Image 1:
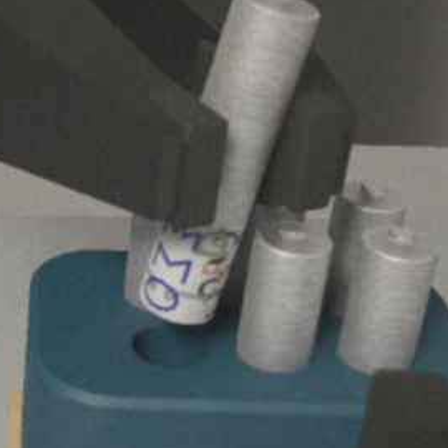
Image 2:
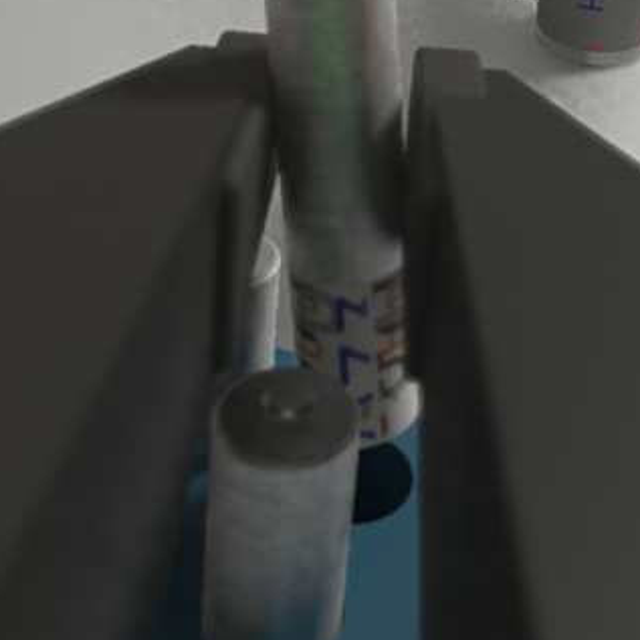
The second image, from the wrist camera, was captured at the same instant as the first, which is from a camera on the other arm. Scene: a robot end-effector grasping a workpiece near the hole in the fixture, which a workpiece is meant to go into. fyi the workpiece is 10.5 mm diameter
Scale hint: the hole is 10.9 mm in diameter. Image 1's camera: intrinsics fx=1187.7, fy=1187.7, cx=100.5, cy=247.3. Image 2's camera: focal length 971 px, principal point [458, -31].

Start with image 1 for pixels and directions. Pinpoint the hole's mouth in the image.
[170, 346]
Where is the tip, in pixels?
[175, 304]
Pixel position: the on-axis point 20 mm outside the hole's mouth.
[186, 218]
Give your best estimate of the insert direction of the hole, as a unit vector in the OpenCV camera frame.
[-0.08, 0.88, 0.46]
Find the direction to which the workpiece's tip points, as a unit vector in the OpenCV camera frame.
[-0.25, 0.85, 0.46]
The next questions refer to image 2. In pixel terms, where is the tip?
[359, 412]
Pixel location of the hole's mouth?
[353, 475]
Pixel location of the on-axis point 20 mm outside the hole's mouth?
[372, 282]
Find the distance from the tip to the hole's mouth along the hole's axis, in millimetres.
6.9
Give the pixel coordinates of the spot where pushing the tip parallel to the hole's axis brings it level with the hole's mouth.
[353, 475]
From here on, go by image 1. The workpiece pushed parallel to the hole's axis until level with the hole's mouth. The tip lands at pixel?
[169, 346]
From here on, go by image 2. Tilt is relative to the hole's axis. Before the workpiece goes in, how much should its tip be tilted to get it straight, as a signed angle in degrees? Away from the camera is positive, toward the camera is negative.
+4.8°
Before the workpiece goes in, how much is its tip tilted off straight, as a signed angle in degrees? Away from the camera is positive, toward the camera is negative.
-4.8°
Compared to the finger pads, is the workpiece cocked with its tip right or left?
right
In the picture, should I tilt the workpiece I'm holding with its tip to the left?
Yes
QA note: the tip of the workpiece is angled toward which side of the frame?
Right
